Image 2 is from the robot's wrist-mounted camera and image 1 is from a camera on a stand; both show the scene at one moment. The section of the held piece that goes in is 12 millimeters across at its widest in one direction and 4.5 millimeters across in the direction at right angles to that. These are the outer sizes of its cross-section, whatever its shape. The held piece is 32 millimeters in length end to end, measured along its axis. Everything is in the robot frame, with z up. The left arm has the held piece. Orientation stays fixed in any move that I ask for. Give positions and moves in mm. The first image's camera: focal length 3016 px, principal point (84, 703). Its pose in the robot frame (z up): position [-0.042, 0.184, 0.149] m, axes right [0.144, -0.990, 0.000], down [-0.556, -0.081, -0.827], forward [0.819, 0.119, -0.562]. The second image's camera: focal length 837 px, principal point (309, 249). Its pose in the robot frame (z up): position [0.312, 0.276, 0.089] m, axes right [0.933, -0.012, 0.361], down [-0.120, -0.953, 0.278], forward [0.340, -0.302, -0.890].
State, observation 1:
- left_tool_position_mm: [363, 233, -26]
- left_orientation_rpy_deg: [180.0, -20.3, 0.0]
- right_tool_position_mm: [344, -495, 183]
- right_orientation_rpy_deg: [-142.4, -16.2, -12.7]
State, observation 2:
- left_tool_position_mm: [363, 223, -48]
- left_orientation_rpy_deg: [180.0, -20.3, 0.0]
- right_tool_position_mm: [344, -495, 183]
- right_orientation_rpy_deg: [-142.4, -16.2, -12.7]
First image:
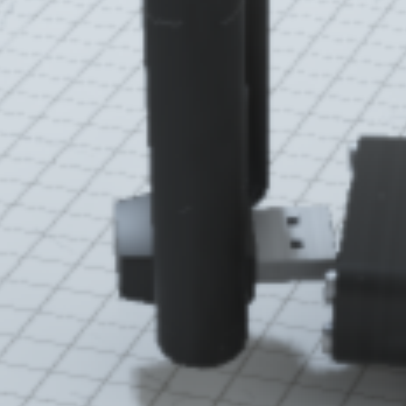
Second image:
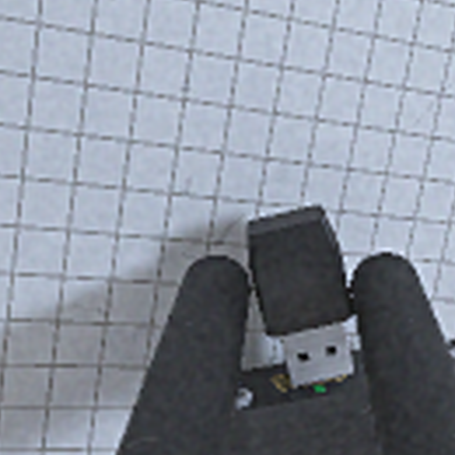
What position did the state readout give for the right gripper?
[344, -495, 183]

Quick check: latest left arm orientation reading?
[180.0, -20.3, 0.0]

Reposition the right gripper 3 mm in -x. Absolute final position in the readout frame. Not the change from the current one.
[341, -495, 183]
